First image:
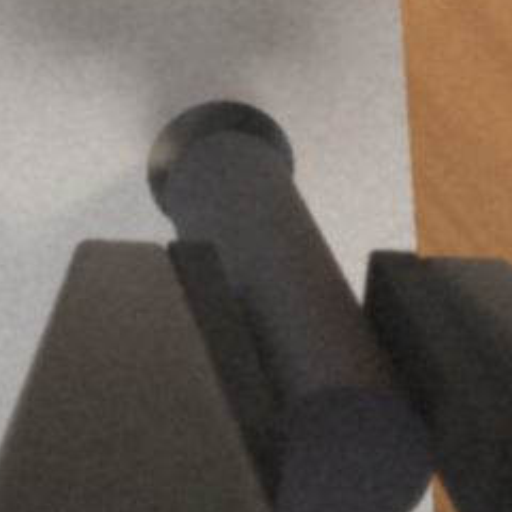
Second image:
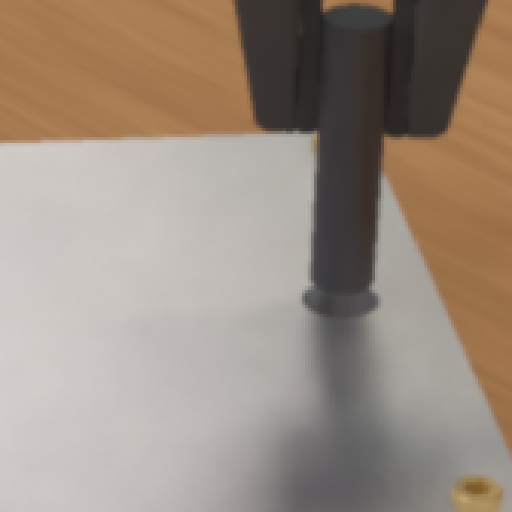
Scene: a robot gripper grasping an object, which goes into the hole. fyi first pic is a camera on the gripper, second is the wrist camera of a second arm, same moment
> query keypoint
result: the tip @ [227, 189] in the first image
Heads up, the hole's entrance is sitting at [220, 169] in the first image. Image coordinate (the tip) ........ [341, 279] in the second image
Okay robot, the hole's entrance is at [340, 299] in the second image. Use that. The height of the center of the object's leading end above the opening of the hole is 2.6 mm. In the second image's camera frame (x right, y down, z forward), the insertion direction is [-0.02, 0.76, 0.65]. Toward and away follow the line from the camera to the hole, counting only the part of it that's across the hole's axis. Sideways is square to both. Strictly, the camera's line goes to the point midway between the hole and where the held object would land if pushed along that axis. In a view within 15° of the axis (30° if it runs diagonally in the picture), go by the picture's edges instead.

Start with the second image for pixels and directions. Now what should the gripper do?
It's lined up and straight, so push it straight in.
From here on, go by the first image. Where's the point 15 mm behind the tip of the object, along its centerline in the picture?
[274, 302]
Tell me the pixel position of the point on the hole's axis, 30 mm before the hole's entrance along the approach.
[330, 428]
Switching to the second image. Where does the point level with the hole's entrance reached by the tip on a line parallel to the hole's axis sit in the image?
[340, 300]
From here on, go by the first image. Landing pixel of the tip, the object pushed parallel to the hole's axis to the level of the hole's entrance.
[220, 173]
